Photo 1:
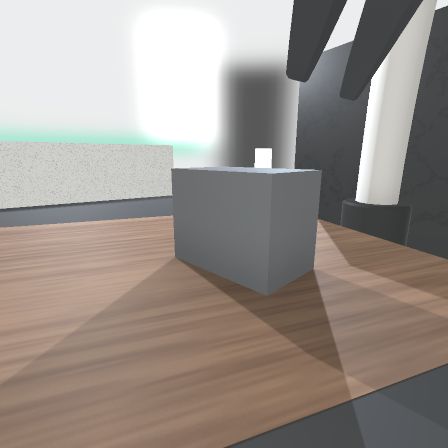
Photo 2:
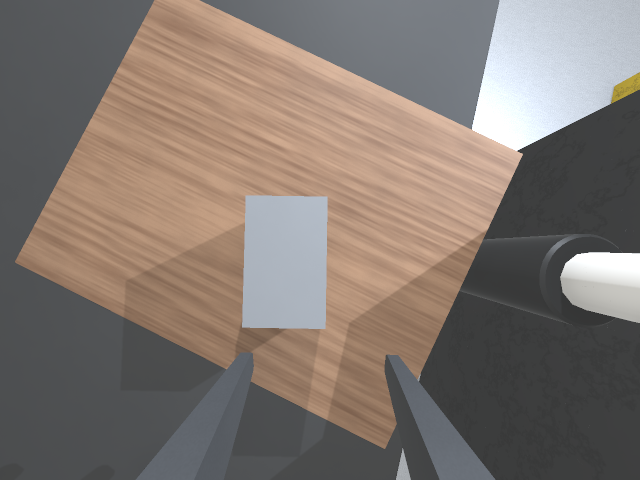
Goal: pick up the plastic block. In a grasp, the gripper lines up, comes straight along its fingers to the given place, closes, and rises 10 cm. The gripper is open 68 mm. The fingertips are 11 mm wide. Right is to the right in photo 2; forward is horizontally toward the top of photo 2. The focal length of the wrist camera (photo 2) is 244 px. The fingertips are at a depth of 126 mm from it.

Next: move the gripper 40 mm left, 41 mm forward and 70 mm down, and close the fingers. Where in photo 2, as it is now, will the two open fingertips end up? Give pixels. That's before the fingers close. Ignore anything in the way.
(228, 269) and (312, 270)

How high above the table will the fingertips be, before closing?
55 mm

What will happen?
A finger hits the plastic block on the way in.

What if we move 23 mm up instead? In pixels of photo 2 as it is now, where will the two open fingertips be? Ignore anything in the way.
(238, 384) and (399, 387)

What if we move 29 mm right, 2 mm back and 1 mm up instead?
(308, 364) and (441, 366)

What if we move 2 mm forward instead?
(253, 354) and (385, 356)

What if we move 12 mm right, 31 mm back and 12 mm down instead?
(280, 405) and (402, 407)

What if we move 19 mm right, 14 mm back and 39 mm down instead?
(296, 354) and (397, 356)

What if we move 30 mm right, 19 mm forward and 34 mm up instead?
(307, 349) and (485, 352)

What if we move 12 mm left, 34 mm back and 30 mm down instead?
(246, 393) and (353, 395)
